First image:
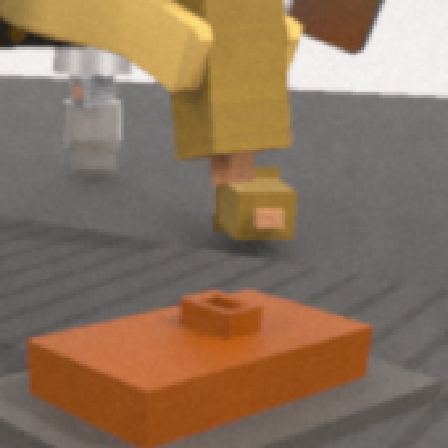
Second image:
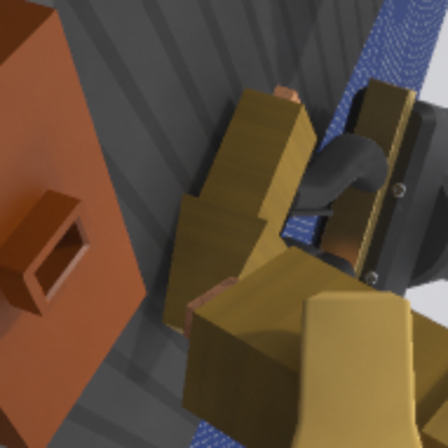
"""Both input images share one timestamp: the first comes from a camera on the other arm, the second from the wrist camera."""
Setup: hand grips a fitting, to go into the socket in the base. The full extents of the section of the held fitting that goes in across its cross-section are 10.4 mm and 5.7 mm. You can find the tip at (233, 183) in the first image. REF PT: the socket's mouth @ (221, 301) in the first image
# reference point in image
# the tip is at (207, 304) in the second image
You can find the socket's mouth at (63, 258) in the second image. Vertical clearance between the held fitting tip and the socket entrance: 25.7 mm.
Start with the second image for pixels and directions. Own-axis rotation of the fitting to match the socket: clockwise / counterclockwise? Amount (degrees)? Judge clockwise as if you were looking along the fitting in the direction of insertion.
counterclockwise, 22 degrees

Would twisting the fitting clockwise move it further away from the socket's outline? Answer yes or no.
Yes

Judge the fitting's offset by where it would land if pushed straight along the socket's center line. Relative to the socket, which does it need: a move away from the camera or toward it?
away

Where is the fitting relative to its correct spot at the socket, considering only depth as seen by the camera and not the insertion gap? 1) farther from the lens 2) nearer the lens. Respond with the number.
2

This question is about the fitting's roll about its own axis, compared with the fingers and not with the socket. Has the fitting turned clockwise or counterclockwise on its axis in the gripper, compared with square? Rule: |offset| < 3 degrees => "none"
clockwise

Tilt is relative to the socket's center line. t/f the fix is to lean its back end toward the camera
false

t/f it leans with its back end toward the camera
true

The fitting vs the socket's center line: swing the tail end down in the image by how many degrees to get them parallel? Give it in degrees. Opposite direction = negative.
-10
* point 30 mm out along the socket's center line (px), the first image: (229, 163)
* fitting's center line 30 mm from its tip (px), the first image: (223, 30)
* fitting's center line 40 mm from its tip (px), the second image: (440, 441)
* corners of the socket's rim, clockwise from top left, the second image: (77, 220), (87, 245), (49, 297), (37, 273)
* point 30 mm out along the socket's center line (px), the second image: (236, 318)
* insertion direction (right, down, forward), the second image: [-0.93, -0.30, 0.20]
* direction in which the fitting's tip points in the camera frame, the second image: [-0.84, -0.44, 0.33]
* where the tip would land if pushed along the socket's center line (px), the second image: (58, 253)
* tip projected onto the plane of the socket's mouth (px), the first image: (226, 299)

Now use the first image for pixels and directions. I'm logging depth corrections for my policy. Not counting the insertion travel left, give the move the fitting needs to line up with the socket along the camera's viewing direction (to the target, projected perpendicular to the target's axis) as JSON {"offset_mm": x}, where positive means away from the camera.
{"offset_mm": -1.8}

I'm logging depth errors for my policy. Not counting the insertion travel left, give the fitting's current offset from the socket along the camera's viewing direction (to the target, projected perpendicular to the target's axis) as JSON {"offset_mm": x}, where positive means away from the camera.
{"offset_mm": 1.8}
